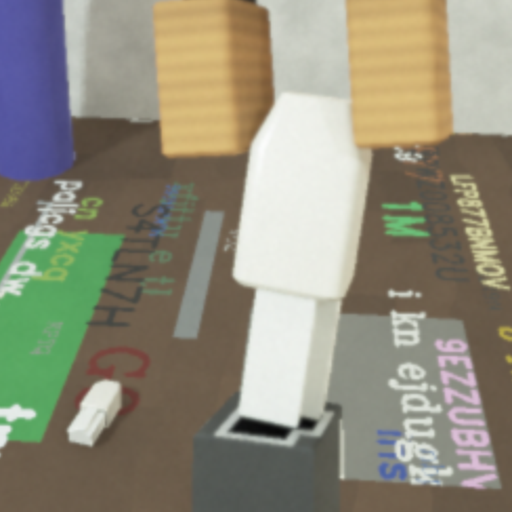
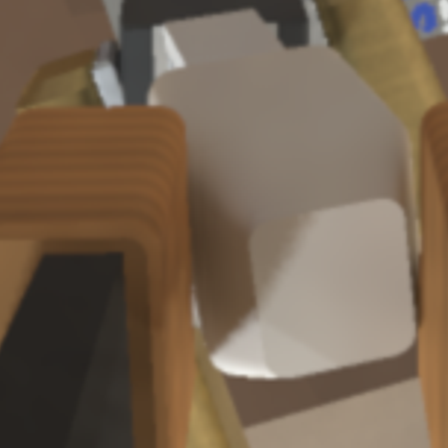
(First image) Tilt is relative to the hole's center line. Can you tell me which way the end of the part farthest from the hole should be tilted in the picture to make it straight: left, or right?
Left

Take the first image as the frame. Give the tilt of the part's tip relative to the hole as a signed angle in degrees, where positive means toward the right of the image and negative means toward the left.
-8°

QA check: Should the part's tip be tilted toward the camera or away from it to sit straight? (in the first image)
The tip should be tilted 2° toward the camera.

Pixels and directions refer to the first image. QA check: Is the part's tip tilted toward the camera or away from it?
The tip is tilted 2° away from the camera.

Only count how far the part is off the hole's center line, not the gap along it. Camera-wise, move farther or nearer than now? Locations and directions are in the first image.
Nearer

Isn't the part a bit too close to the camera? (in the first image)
No

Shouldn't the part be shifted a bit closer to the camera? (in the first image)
Yes

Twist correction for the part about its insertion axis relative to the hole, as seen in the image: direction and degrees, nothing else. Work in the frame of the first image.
clockwise 6°

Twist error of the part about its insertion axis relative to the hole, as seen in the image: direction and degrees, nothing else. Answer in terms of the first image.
counterclockwise 6°

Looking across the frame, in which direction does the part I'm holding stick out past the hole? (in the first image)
To the right.
